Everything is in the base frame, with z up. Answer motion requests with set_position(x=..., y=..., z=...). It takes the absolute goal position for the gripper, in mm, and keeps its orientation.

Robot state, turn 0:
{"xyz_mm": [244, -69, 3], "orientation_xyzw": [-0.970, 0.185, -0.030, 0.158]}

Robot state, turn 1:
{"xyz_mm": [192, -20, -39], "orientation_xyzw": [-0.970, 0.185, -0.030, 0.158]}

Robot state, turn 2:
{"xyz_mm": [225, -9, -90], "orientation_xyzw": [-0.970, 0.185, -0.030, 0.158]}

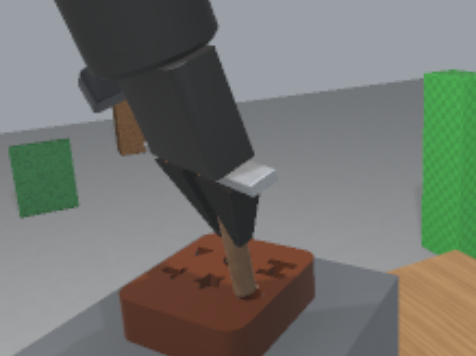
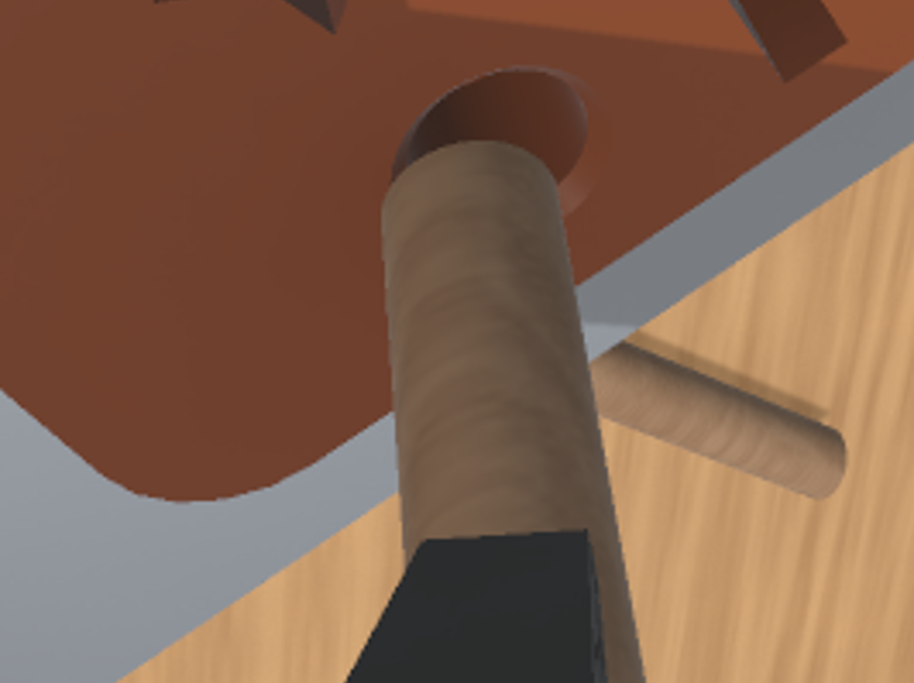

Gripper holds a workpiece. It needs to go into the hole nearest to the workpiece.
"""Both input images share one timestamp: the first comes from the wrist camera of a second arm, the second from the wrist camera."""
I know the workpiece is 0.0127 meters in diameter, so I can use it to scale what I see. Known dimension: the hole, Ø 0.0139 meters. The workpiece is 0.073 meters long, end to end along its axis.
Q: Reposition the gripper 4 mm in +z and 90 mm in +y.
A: set_position(x=225, y=81, z=-86)

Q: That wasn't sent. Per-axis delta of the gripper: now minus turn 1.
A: [33, 11, -51]

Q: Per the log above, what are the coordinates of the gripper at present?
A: [225, -9, -90]
